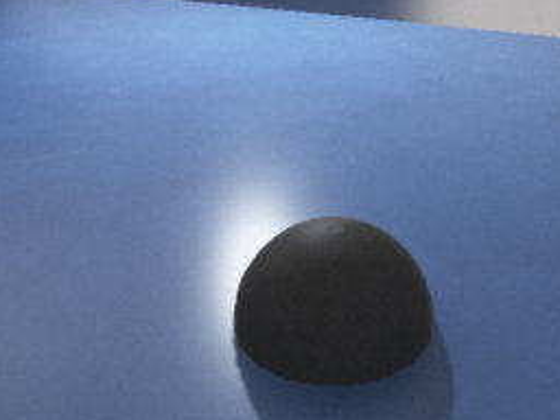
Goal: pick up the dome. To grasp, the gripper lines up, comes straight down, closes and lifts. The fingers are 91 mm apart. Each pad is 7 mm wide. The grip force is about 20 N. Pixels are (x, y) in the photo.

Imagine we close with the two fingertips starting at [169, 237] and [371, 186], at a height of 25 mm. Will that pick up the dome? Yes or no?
No
